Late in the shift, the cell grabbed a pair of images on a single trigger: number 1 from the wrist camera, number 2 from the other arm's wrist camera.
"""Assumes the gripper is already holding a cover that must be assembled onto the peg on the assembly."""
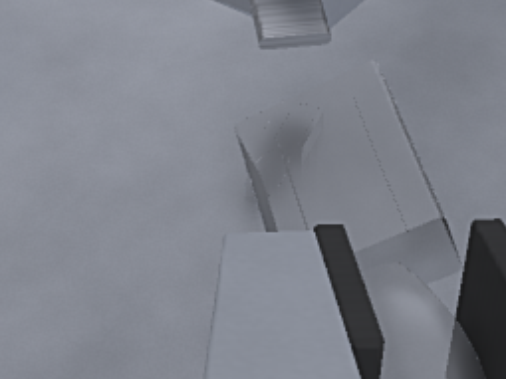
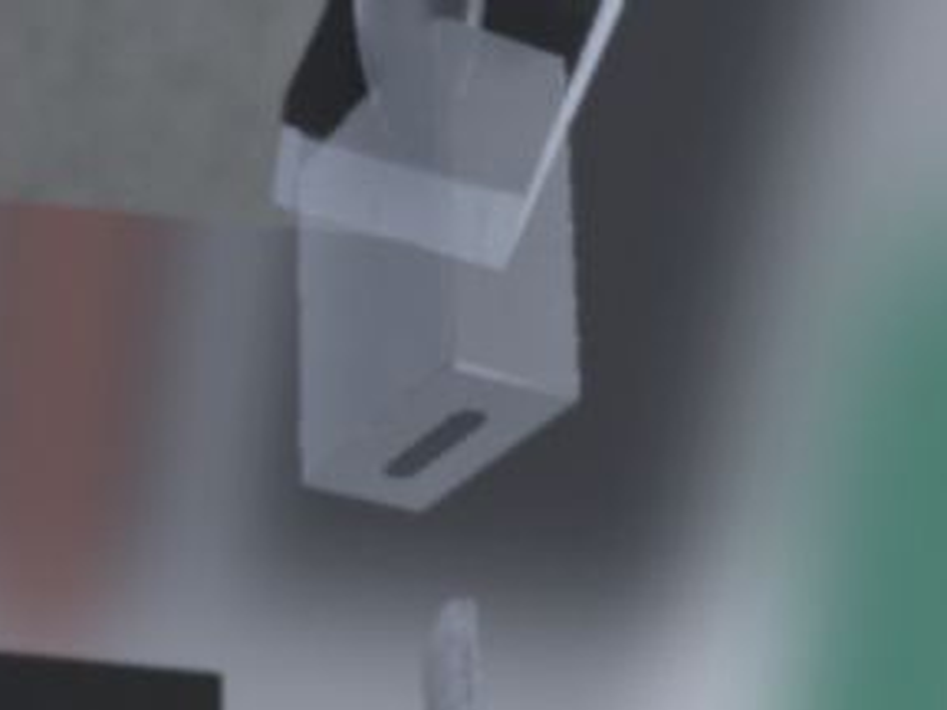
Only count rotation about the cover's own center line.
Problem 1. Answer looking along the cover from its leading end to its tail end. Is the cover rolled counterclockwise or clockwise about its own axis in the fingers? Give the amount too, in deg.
24 deg clockwise
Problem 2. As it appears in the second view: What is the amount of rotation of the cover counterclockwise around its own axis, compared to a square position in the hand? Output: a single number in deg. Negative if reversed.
-24
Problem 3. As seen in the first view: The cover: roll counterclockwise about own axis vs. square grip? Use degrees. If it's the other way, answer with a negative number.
+24
